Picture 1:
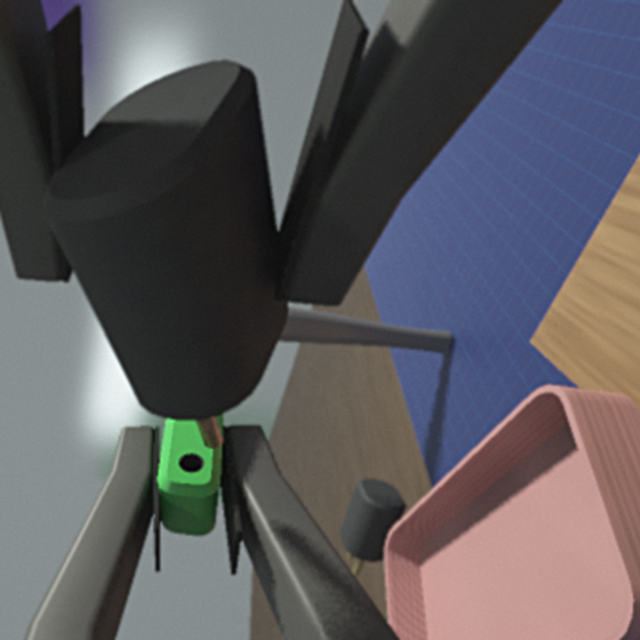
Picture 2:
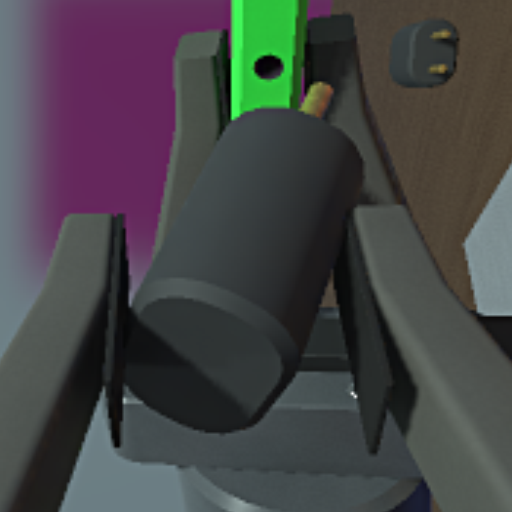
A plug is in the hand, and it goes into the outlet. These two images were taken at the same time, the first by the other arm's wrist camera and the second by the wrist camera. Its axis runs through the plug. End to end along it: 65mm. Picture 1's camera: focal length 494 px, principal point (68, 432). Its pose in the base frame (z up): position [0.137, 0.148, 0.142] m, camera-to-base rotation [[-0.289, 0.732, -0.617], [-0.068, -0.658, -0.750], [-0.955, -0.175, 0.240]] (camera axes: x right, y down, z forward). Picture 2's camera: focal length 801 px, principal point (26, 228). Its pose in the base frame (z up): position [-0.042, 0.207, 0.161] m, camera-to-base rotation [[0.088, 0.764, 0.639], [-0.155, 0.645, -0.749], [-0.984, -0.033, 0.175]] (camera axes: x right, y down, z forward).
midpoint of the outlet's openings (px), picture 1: (194, 432)
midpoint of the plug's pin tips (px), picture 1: (228, 409)
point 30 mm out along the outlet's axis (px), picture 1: (197, 336)
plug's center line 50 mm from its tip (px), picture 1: (169, 217)
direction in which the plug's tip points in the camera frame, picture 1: [0.41, 0.60, 0.68]
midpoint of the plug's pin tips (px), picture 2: (303, 125)
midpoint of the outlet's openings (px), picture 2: (266, 106)
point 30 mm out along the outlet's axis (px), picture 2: (260, 195)
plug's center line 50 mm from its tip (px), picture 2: (224, 303)
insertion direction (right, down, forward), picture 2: [0.25, -0.66, 0.71]
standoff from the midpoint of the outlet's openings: 7.9 mm
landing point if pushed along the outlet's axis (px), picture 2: (303, 103)
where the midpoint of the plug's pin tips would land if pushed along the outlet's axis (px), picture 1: (225, 431)
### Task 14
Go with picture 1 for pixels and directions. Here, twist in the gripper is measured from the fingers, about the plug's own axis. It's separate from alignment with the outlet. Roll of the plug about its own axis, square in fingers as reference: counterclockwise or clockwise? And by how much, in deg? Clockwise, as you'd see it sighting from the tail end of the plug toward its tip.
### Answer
clockwise, 17°
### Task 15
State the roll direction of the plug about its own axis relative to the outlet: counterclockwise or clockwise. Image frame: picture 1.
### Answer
clockwise
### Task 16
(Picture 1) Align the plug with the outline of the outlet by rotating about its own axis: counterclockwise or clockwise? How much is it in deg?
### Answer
counterclockwise, 18°
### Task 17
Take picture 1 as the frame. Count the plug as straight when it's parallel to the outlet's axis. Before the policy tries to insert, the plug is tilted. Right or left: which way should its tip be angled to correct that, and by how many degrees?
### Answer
Left, 14 degrees
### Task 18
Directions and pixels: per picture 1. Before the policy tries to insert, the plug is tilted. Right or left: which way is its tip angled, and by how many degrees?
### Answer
Right, 14 degrees
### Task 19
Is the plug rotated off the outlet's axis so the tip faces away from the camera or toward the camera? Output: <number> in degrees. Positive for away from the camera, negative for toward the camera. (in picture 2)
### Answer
-3
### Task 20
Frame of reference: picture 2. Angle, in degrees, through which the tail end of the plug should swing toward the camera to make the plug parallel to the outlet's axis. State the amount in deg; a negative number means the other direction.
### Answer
3
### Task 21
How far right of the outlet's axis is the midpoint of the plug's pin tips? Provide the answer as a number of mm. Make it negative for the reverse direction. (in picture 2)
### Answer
7.5
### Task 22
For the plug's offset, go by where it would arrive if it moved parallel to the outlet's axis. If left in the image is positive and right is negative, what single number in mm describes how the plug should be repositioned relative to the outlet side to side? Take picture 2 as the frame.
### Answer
+7.5 mm
